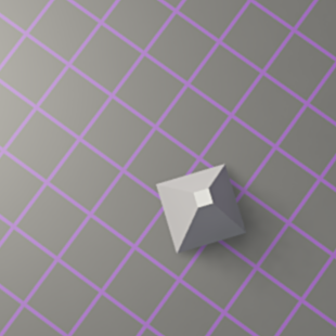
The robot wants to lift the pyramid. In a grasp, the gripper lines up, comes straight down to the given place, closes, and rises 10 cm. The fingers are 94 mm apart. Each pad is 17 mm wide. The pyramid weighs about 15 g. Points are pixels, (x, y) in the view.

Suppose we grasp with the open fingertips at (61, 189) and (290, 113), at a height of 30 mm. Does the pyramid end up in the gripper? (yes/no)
no
